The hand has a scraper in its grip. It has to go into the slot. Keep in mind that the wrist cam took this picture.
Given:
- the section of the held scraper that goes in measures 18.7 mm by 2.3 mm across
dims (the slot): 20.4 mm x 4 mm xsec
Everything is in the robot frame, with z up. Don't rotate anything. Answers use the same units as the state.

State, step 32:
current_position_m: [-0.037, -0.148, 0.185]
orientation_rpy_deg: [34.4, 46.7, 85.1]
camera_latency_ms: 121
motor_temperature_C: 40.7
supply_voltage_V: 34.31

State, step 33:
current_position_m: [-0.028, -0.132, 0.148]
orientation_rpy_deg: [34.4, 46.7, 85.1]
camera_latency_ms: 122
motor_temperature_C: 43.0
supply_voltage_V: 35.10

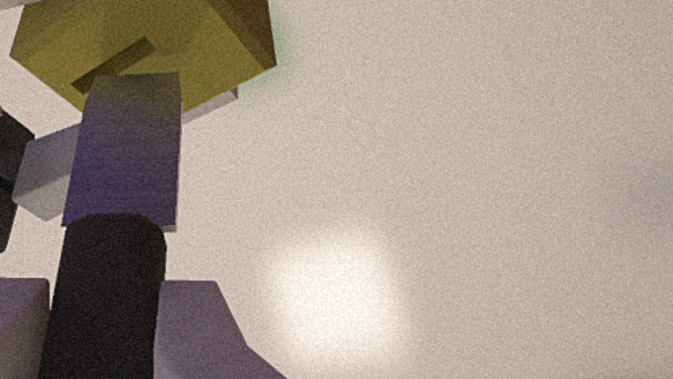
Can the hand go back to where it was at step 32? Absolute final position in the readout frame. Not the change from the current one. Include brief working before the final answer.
Now at [-0.028, -0.132, 0.148]
Move by [-0.009, -0.016, 0.037]
x: -0.028 - 0.009 = -0.037
y: -0.132 - 0.016 = -0.148
z: 0.148 + 0.037 = 0.185
Answer: [-0.037, -0.148, 0.185]
